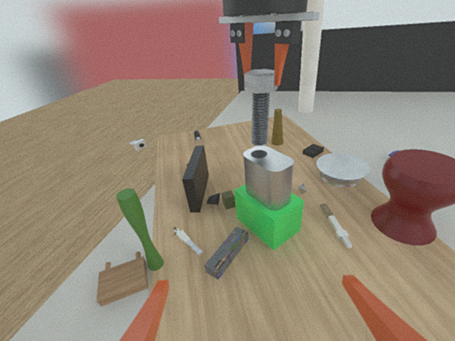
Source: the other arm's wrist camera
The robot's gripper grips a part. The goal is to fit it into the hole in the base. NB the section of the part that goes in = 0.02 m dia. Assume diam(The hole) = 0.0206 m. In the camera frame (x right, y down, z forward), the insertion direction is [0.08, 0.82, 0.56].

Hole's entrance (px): [259, 153]
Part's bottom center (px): [259, 143]
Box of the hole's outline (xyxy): [250, 149, 267, 158]
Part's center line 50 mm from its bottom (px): [260, 101]
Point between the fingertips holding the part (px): [261, 83]
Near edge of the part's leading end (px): [259, 146]
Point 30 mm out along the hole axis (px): [258, 131]
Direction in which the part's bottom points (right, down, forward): [0.03, 0.85, 0.52]
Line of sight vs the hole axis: 59.9°
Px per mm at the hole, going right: 0.8
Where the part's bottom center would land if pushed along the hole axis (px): [259, 151]
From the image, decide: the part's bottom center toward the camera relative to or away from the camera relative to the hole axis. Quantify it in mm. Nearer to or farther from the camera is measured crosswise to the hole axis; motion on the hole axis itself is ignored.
Unclear from this view: somewhere between 0.0 mm and 11.0 mm away. A closer look or another angle would help.
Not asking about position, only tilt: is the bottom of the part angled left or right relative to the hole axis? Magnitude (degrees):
Left, 2.9°
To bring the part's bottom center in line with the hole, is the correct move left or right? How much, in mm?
Left, 0.6 mm
